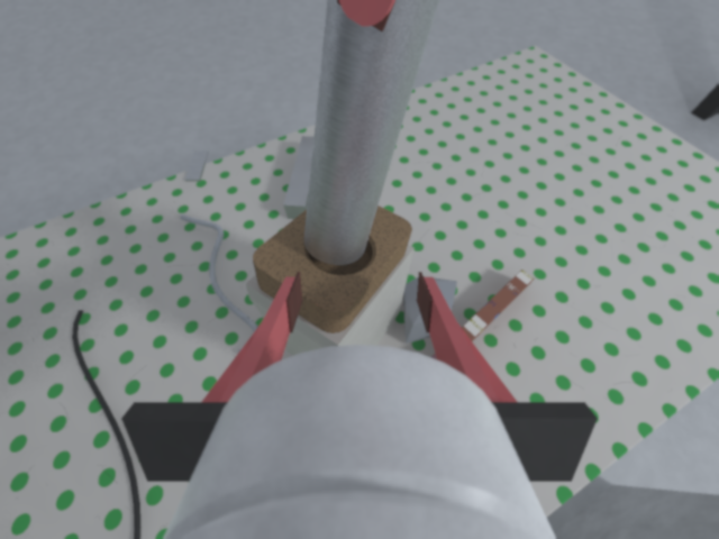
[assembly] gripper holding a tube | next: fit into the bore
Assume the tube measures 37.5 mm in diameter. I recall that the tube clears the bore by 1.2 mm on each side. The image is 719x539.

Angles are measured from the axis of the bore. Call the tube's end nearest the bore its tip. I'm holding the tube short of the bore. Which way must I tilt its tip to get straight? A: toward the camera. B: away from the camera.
B

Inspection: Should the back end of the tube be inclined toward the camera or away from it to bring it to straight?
The back end should be inclined 1.5° toward the camera.

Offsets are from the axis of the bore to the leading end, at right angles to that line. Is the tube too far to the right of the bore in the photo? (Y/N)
N

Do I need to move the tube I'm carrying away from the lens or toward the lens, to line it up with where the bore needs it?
I need to move it toward the lens.

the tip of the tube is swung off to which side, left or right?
left

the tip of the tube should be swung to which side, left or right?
right

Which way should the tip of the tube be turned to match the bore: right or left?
Right
